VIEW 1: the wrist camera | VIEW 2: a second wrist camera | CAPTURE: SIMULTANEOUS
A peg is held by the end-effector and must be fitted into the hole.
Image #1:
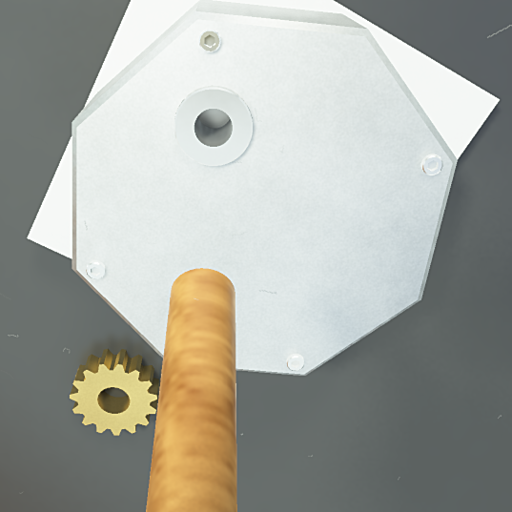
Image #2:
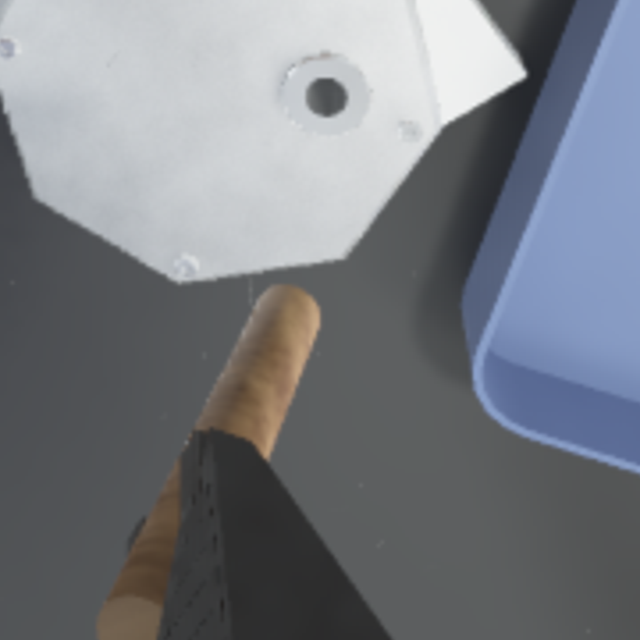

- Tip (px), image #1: x=203, y=294
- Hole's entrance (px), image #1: x=213, y=127
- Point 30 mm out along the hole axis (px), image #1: x=211, y=158
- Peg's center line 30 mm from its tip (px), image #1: x=195, y=443
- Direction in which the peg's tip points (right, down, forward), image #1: [0.01, -0.62, 0.79]
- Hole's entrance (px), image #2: x=326, y=97
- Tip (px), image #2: x=288, y=313
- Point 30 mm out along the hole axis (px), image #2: x=323, y=154
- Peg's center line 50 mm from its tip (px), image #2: x=191, y=531
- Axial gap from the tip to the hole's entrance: 90.1 mm
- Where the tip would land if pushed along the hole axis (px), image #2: x=309, y=87
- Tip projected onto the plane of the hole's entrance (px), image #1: x=211, y=145
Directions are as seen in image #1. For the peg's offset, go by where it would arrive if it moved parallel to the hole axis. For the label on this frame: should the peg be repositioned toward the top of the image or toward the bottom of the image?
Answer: Top
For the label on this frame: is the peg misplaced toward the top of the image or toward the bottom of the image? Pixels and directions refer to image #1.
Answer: Bottom
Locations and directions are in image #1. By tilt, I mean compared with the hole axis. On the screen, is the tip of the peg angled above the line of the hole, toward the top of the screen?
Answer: Yes
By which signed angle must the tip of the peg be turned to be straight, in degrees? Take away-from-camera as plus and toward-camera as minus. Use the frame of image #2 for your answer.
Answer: -5°
